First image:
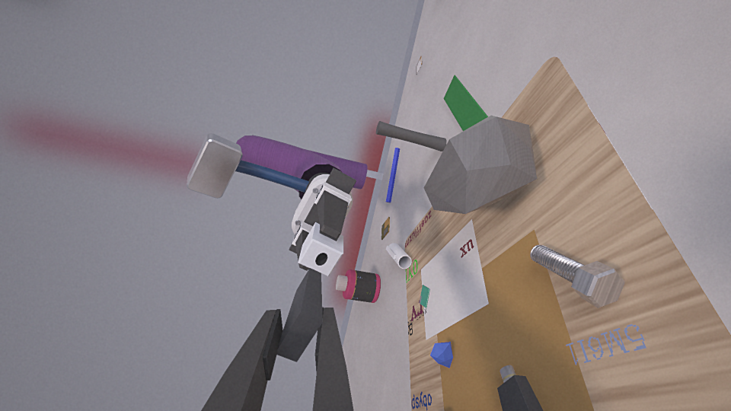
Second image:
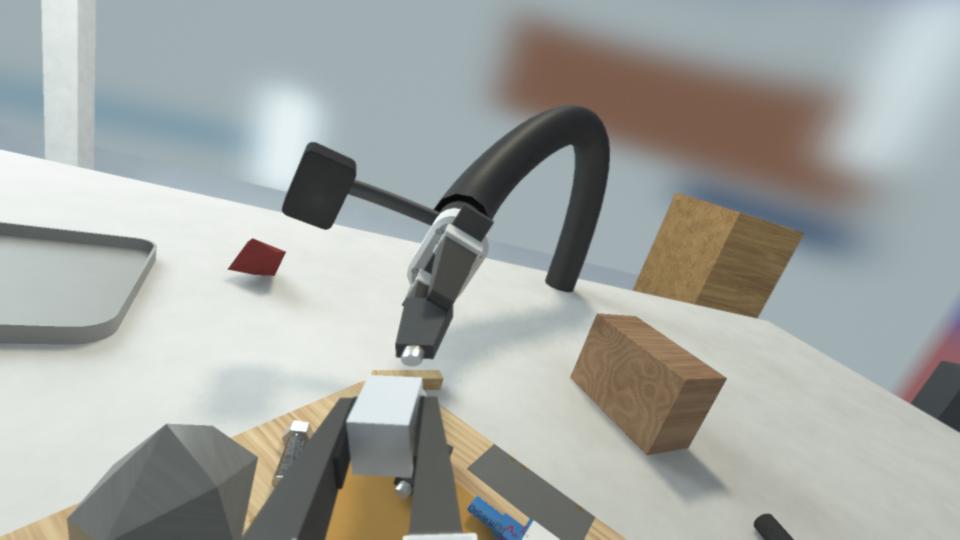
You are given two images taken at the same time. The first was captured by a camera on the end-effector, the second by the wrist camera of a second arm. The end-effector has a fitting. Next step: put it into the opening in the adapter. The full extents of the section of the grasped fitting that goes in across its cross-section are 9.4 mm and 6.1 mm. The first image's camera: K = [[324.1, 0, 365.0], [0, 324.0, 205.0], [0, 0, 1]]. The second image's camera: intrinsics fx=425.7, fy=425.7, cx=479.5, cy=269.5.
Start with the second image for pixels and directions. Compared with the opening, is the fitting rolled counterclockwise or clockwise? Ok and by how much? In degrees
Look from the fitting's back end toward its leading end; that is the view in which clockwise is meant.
0.0°

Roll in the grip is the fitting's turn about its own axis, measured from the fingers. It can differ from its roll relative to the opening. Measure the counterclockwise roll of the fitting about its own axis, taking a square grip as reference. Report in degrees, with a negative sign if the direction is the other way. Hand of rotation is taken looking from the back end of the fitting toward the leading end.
-30.5

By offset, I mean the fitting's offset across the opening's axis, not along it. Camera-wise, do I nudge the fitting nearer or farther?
farther

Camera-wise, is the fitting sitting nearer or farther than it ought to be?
nearer
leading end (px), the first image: (309, 274)
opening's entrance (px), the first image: (321, 259)
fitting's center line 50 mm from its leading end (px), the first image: (298, 336)
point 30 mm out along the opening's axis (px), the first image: (317, 286)
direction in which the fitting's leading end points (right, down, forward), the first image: [-0.06, -0.35, 0.93]
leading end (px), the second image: (411, 360)
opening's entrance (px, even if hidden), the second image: (397, 400)
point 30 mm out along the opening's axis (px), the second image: (412, 357)
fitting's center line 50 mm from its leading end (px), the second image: (429, 308)
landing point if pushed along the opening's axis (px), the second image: (401, 389)
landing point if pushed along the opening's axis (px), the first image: (312, 257)
